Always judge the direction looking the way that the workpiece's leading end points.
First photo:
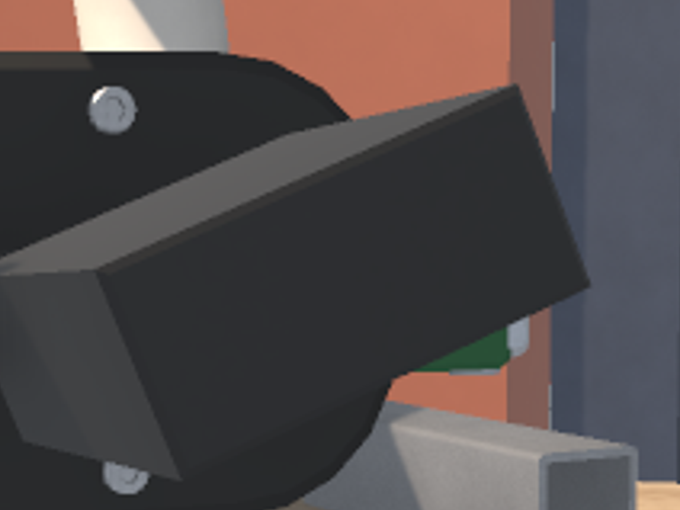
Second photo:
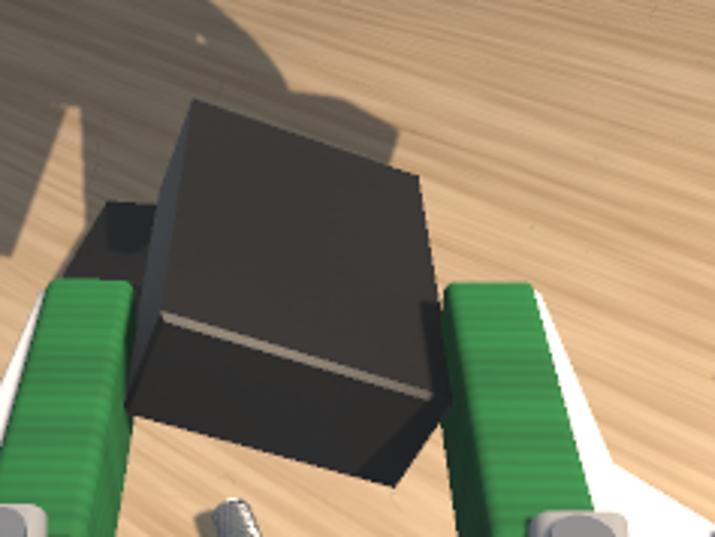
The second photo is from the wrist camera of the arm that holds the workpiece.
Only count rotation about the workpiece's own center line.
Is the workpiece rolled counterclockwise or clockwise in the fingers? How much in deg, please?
21° clockwise
